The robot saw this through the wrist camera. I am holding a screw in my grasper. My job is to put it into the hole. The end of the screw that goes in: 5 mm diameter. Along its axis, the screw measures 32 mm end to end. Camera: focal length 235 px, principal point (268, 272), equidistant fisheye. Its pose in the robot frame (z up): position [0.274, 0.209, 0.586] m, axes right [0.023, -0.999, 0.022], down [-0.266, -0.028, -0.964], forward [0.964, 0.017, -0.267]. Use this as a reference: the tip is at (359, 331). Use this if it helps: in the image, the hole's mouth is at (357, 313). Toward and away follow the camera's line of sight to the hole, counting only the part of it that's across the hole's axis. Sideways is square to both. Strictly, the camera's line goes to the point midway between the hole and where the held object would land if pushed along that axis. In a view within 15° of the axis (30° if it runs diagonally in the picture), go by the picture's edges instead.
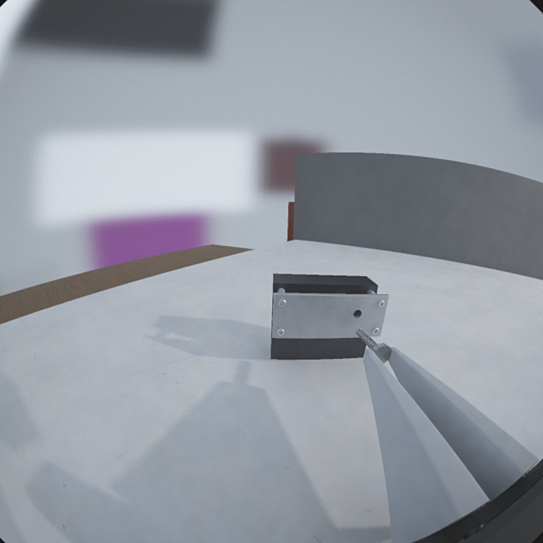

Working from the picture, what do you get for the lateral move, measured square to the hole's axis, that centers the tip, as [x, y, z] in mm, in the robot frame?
[0.0, 0.1, 8.9]
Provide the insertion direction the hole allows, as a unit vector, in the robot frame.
[1.00, 0.00, 0.00]
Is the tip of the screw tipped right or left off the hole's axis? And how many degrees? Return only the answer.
6° left
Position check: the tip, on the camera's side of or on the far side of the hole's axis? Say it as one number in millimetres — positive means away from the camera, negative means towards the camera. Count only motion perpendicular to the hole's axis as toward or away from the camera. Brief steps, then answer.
Tip at (359, 331), hole at (357, 313)
Gap along the axis ≈ 8.1 mm
Pushed straight in, it lands at (355, 325)
Its miss has a component of 8.4 px away from the camera
Scale that way ≈ 1.22 px/mm
Offset = 8.4 / 1.22 = 6.9 mm
Final answer: 6.9
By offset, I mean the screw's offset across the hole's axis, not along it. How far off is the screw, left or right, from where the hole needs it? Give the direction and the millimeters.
5.6 mm left
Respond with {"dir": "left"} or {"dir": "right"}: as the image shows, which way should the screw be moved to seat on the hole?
{"dir": "right"}
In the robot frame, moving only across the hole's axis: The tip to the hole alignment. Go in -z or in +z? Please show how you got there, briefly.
Move right ≈ 5.6 mm, along [0.00, -0.77, 0.64]
Move away from the camera ≈ -6.9 mm, along [0.00, -0.64, -0.77]
z: 5.6 × 0.64 + -6.9 × -0.77 = 8.9 mm
Final answer: +z
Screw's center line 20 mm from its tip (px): (372, 345)
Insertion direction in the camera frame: [0.02, -0.27, 0.96]
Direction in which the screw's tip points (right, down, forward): [-0.05, -0.18, 0.98]
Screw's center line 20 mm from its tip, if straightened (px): (369, 348)
